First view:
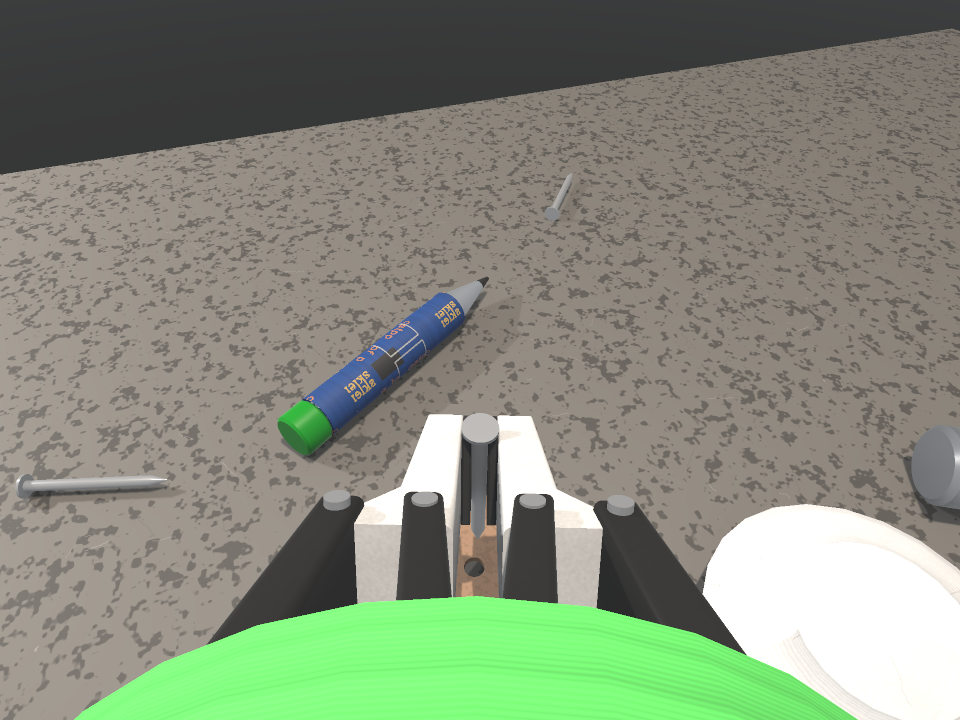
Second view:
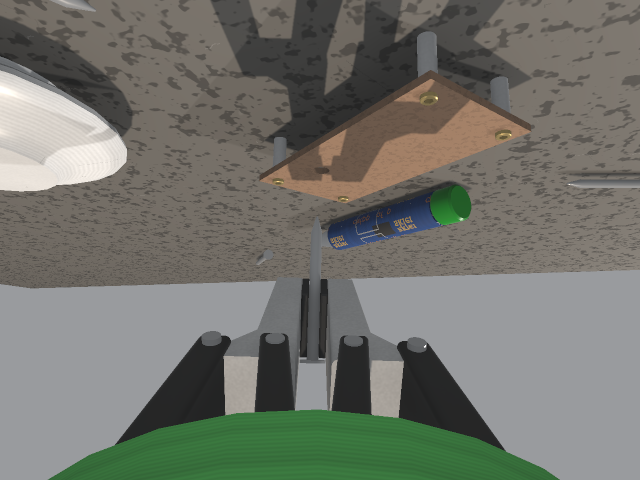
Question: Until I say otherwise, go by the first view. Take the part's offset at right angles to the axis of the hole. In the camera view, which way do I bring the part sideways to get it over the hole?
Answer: To the left
